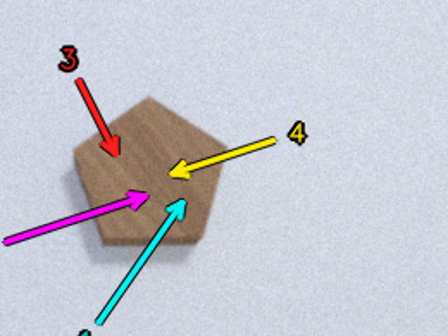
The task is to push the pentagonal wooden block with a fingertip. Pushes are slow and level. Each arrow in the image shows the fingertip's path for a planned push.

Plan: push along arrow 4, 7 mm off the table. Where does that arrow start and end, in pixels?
From (273, 140) to (172, 173)

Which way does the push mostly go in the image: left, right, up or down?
left

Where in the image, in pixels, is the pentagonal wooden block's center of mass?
(149, 178)

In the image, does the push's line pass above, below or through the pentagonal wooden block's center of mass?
Through it

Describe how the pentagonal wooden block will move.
It slides along with almost no turn.
